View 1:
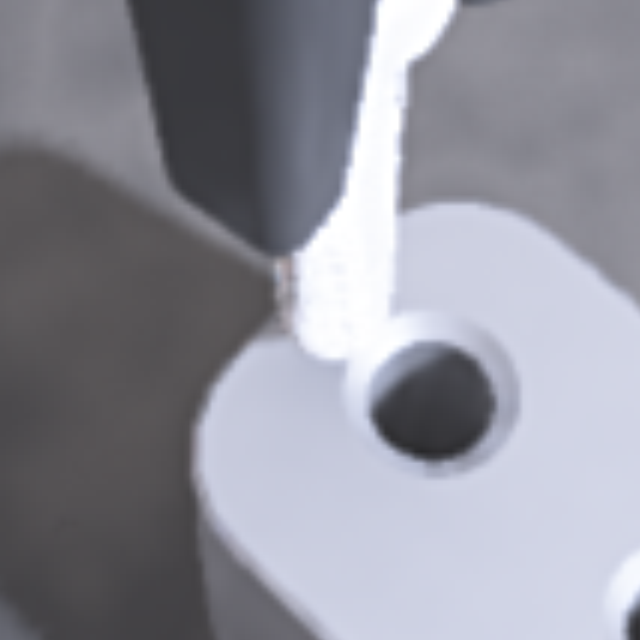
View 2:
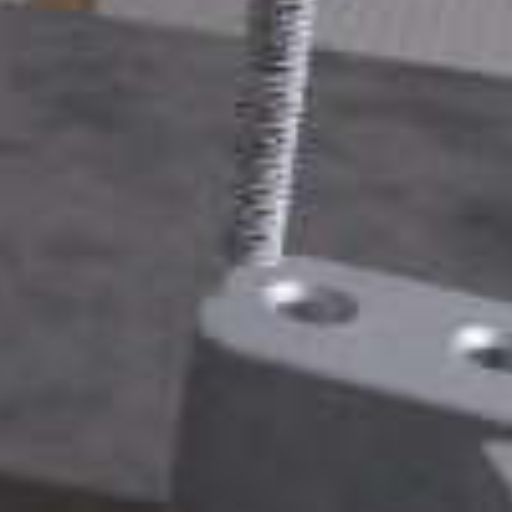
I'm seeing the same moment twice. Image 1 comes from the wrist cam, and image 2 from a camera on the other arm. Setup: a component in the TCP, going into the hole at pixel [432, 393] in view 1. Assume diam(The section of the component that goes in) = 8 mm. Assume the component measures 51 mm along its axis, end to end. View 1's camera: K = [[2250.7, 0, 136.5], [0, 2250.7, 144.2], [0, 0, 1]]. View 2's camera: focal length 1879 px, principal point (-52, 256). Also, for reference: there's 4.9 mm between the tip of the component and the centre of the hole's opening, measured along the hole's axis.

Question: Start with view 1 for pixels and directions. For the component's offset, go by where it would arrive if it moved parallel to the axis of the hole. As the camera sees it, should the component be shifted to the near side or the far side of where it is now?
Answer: the near side

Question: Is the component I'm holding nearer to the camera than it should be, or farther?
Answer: It's farther than it should be.

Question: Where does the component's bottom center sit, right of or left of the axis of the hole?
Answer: Left

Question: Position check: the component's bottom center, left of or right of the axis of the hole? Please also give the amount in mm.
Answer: Left, 7.6 mm
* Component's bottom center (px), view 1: (332, 307)
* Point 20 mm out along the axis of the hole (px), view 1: (450, 285)
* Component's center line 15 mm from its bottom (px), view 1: (333, 218)
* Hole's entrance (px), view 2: (311, 302)
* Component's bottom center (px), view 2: (249, 255)
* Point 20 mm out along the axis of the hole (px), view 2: (335, 151)
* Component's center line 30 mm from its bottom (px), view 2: (278, 21)
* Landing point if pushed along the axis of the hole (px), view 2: (243, 291)
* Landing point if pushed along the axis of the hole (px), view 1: (330, 333)
